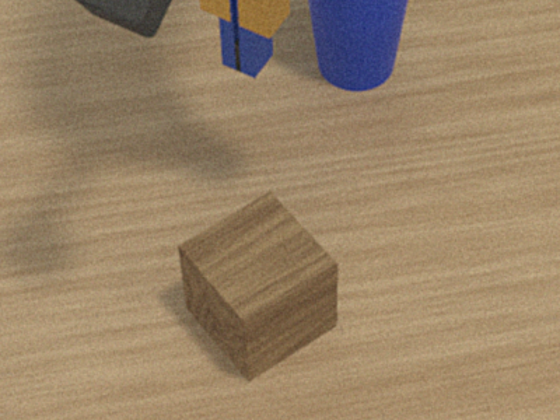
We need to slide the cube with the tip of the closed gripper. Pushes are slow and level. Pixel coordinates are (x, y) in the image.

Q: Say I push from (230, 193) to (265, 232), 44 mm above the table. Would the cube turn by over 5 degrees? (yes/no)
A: yes
